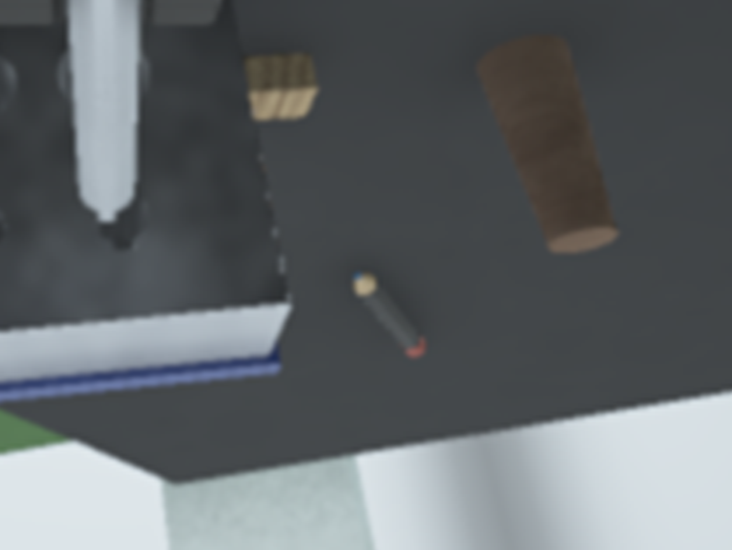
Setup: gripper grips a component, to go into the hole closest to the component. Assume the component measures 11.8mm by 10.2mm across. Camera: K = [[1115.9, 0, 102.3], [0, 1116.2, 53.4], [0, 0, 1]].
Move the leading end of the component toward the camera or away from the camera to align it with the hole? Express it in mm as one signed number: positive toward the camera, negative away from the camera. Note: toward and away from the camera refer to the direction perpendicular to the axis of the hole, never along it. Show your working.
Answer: Leading end at [106, 189], hole at [120, 214]
Gap along the axis ≈ 13.2 mm
Pushed straight in, it lands at [106, 215]
Its miss has a component of 1.3 px toward the camera
Scale that way ≈ 4.7 px/mm
Offset = 1.3 / 4.7 = 0.3 mm
So: -0.3
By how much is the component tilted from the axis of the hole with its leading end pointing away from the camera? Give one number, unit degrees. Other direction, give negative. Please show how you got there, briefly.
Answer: If it were straight, the component would be seen about 24° from end-on
It's seen about 26° from end-on
Its tail end leans 26 - 24 = 2° away from the camera, so its leading end points toward the camera
So: -2
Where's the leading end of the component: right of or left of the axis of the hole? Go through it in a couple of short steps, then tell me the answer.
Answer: Leading end at [106, 189], hole at [120, 214]
Gap along the axis ≈ 13.2 mm
Pushed straight in, it lands at [106, 215]
Its miss has a component of 13.1 px left
Scale that way ≈ 5.02 px/mm
Offset = 13.1 / 5.02 = 2.6 mm
So: left
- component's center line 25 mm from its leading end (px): [105, 124]
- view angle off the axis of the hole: 22 degrees
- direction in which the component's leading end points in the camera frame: [0.01, 0.54, 0.84]
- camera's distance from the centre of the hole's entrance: 22.5 cm
